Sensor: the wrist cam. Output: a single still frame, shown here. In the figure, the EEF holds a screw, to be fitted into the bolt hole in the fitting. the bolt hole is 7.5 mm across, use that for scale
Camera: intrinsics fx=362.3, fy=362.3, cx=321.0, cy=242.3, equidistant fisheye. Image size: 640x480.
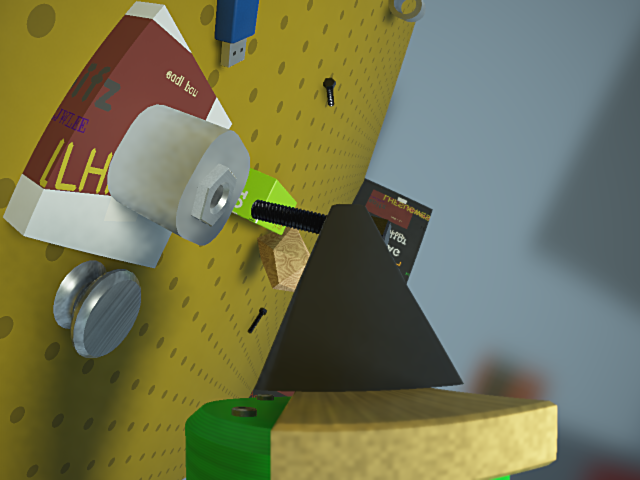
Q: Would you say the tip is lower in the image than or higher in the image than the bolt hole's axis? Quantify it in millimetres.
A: higher, 2 mm

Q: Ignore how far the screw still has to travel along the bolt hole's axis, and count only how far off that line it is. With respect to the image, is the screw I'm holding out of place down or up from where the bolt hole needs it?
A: up

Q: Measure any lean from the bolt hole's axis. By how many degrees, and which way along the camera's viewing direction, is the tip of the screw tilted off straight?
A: 11° away from the camera

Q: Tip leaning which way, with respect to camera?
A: Away from the camera.

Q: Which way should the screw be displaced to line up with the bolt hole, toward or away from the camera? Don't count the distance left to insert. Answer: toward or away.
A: toward

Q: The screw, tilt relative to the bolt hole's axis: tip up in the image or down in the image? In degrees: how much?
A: down, 11°

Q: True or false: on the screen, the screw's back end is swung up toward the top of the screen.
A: True
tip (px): (255,209)
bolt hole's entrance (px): (219,198)
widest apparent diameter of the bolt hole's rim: 26 px
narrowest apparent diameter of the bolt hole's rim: 10 px
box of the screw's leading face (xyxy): [250, 199, 260, 218]
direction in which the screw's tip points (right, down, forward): [-0.93, -0.23, 0.29]
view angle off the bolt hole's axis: 66°
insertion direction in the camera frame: [-0.90, -0.42, 0.11]
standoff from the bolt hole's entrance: 11 mm
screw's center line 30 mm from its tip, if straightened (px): (349,253)
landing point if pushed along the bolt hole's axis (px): (225,195)
